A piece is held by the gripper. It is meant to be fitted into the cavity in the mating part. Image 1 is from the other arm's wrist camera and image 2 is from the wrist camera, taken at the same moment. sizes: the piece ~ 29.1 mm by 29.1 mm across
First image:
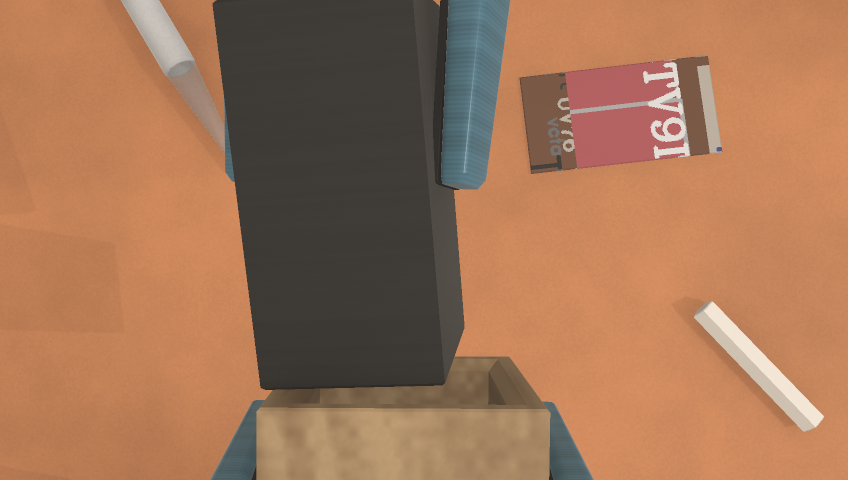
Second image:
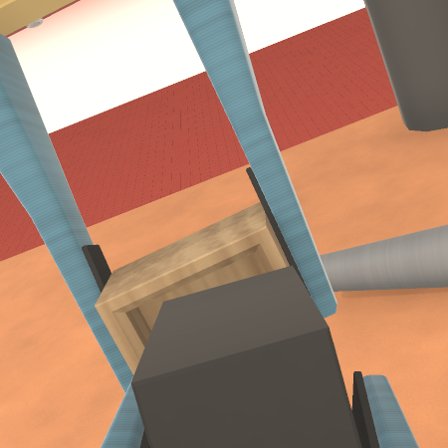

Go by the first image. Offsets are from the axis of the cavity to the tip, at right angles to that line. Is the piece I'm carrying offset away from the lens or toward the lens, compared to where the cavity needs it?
It's offset away from the lens.

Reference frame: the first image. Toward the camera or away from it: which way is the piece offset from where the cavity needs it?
Away

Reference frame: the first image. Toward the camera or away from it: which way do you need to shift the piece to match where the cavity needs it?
Toward

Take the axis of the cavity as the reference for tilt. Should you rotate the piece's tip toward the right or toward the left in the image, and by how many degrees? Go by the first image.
Toward the left, 6°

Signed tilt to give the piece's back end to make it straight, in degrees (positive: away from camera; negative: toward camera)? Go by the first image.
+8°

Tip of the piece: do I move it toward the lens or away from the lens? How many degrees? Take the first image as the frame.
Toward the lens, 8°

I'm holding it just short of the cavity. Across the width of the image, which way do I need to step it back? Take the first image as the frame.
To the right.
